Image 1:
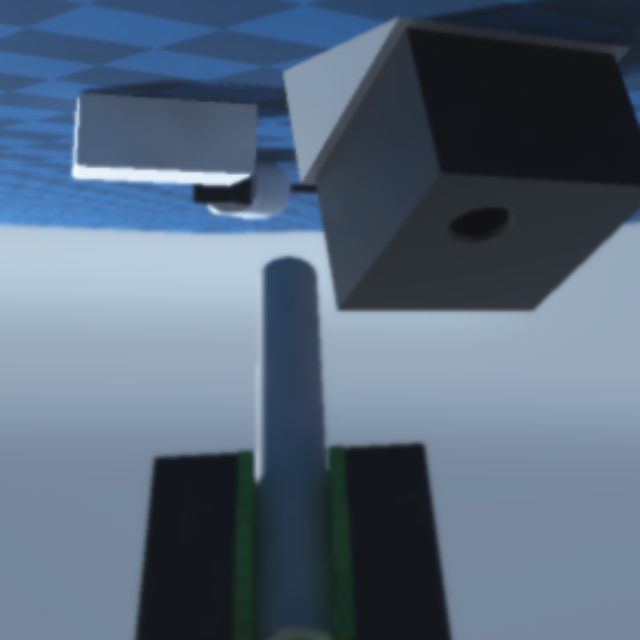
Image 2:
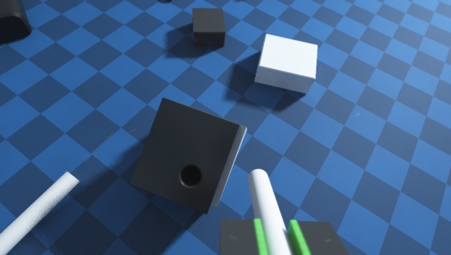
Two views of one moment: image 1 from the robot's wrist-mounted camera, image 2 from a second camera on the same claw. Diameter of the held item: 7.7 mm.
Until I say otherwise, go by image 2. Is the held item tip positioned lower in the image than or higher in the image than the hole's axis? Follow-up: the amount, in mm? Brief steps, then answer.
Tip at [257, 178], hole at [190, 176]
Gap along the axis ≈ 3.8 mm
Pushed straight in, it lands at [257, 177]
Its miss has a component of 0.4 px down in the image
Scale that way ≈ 2.53 px/mm
Offset = 0.4 / 2.53 = 0.2 mm
=> lower, 0.2 mm

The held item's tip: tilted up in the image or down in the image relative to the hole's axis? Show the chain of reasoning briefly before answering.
Tip at [257, 178]
30 mm back along its center line: [271, 229]
If it were straight, that would be at [260, 191]
The difference has a component of 40.1 px down in the image
At about 3.77 px/mm, that's 40.1 / 3.77 = 10.6 mm
Its rear end leans asin(10.6 / 30) = 21° that way, so its tip points up in the image
=> up

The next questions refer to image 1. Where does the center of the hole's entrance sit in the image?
[480, 225]

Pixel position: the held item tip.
[288, 278]

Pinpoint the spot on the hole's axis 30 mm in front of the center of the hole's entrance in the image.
[534, 436]

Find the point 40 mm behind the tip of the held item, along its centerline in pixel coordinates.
[293, 545]

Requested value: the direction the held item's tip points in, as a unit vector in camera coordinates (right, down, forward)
[-0.11, -0.59, 0.80]

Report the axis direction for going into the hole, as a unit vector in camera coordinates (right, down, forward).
[-0.19, -0.83, 0.52]

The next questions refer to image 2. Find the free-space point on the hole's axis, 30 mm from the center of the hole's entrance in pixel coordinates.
[167, 187]

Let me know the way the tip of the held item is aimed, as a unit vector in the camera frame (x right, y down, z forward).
[0.00, -0.29, 0.96]

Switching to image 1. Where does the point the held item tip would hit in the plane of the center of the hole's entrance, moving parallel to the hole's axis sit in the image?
[284, 252]
